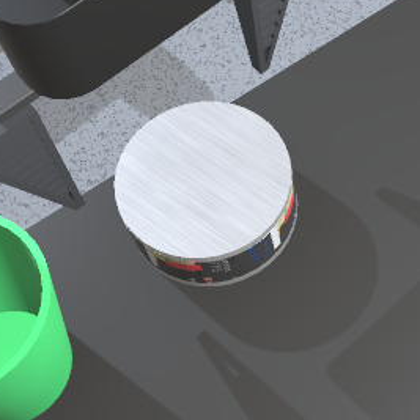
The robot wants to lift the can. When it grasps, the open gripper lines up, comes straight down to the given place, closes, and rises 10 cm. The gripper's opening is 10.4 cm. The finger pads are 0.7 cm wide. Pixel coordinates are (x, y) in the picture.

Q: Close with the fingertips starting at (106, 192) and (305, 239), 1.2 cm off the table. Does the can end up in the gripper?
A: Yes
